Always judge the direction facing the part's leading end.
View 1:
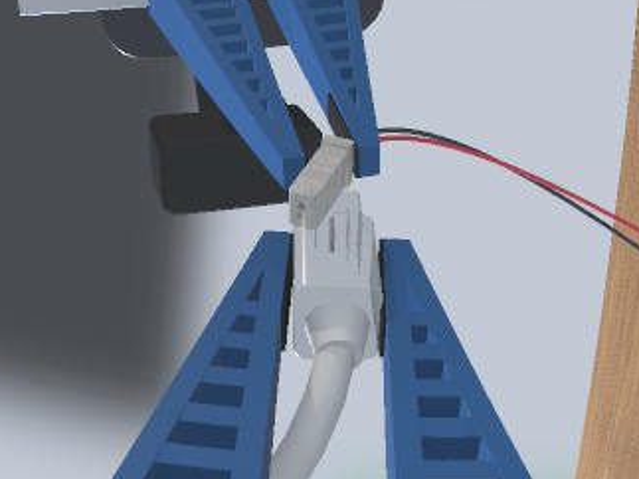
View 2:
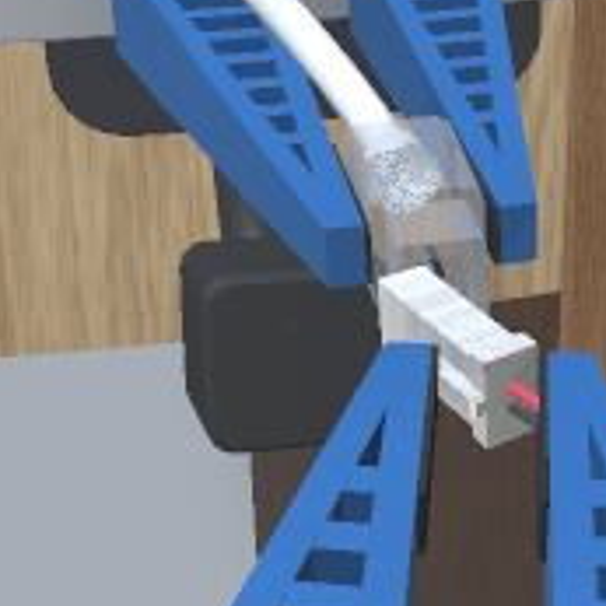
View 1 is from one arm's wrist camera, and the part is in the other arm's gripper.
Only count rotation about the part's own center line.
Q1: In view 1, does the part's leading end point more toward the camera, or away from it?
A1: toward

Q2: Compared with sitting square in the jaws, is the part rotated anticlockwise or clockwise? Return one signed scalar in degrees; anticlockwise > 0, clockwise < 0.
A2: -5
